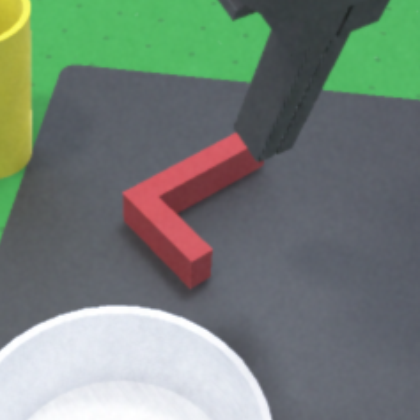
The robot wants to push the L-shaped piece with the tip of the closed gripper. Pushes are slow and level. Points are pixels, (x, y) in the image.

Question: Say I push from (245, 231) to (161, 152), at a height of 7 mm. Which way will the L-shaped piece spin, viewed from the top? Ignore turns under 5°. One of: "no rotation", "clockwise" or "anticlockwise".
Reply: anticlockwise
